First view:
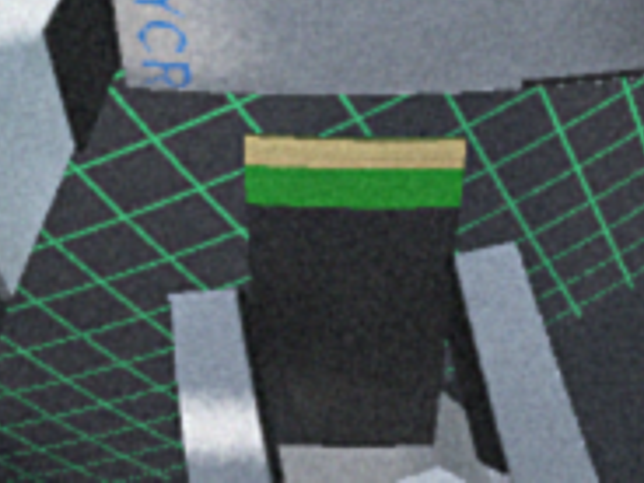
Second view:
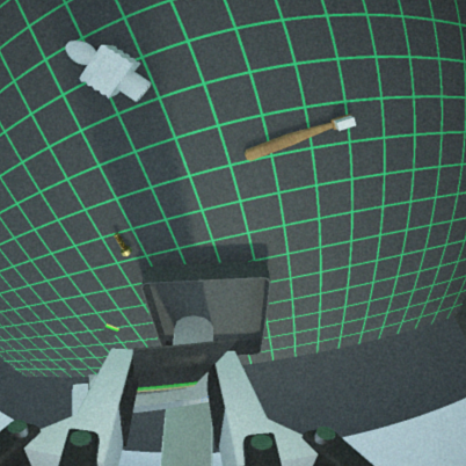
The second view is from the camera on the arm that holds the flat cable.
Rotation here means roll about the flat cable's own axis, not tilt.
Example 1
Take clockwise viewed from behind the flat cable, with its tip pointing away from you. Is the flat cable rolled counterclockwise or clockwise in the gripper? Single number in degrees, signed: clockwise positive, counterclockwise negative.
-9

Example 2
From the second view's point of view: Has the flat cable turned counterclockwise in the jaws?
Yes
